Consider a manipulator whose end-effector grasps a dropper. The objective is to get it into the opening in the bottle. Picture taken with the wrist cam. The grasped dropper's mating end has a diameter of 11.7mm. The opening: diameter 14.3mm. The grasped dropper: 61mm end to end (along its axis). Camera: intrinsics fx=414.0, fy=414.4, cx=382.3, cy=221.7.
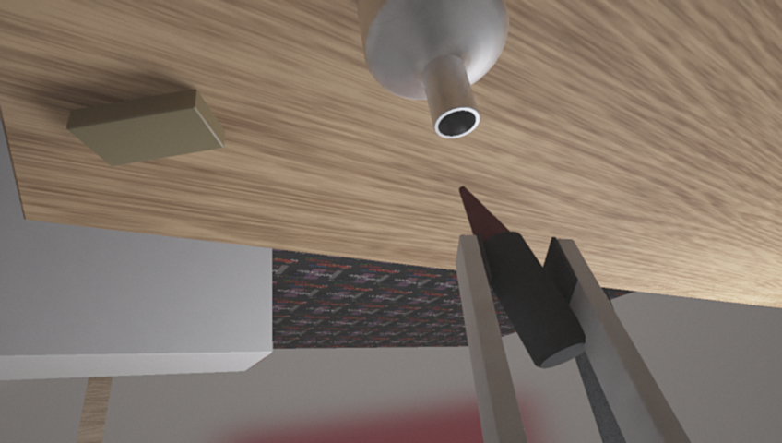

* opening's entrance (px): (457, 123)
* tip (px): (461, 188)
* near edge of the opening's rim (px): (454, 111)
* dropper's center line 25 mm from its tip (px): (496, 245)
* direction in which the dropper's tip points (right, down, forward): [-0.31, -0.73, 0.61]
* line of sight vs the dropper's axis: 53°
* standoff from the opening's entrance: 27.3 mm
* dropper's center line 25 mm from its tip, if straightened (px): (479, 256)
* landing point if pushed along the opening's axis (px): (445, 125)

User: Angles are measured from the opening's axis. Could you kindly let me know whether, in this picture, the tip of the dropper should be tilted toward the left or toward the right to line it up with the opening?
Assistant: The tip should be tilted toward the right.

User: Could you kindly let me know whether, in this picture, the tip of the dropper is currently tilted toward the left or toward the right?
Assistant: The tip is tilted toward the left.

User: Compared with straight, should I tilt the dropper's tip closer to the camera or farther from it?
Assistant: Closer to the camera.

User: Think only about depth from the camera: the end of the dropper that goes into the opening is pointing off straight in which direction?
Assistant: Away from the camera

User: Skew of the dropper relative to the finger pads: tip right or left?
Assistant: left
